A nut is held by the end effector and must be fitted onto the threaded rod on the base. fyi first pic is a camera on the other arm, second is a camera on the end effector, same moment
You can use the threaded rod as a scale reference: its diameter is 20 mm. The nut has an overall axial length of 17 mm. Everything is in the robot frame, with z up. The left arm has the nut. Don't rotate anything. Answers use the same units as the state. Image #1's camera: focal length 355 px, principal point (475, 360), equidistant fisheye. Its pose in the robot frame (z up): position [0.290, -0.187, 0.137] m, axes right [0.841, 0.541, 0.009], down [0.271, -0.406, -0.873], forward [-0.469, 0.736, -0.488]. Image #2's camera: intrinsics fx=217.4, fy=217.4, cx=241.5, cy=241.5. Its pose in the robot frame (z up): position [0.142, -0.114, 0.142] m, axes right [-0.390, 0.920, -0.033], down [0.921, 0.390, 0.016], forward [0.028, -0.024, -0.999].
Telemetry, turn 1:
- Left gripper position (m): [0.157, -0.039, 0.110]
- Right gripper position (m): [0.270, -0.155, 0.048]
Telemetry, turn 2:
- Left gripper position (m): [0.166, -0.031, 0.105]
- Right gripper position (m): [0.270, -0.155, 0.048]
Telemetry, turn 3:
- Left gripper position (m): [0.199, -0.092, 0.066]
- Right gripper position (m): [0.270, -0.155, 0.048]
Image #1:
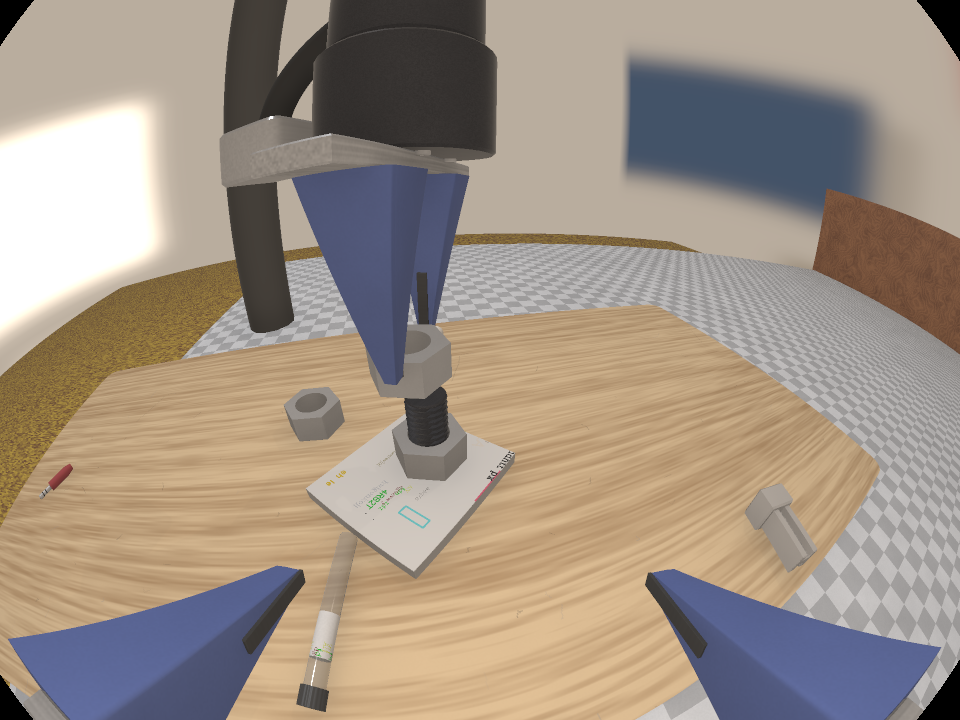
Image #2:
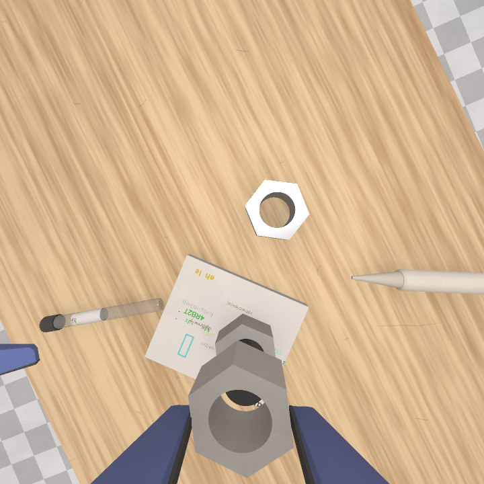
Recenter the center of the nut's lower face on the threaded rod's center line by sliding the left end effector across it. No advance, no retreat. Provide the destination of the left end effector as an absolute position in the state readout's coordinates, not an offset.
[0.204, -0.089, 0.066]
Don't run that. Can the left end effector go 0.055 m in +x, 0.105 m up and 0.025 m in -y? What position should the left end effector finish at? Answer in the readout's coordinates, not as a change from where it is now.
[0.254, -0.117, 0.171]
